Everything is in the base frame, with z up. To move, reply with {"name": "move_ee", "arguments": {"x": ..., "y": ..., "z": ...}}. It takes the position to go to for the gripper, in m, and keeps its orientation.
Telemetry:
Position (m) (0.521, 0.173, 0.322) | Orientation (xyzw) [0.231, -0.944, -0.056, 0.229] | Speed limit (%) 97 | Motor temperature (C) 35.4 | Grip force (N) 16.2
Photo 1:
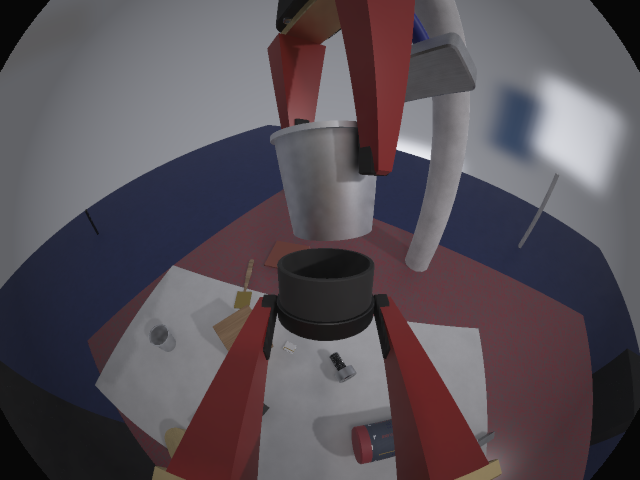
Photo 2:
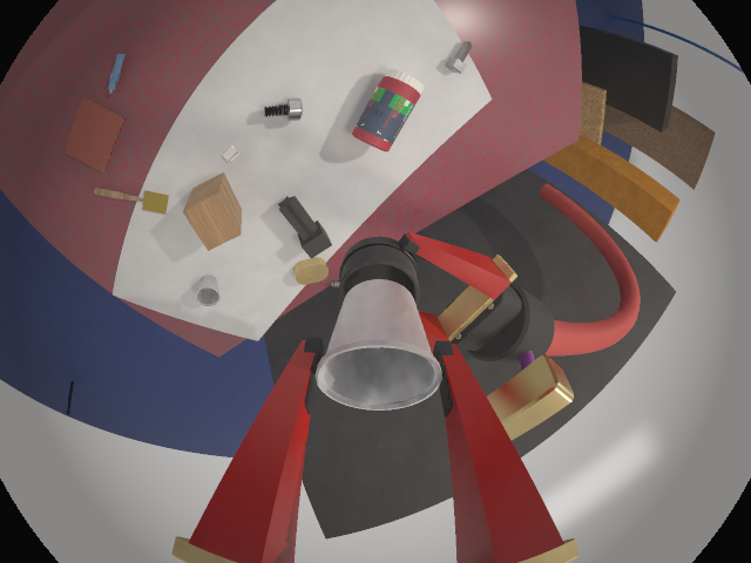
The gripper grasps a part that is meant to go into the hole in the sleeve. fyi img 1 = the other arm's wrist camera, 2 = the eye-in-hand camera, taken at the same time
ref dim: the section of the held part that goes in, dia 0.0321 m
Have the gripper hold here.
{"name": "move_ee", "arguments": {"x": 0.521, "y": 0.173, "z": 0.322}}
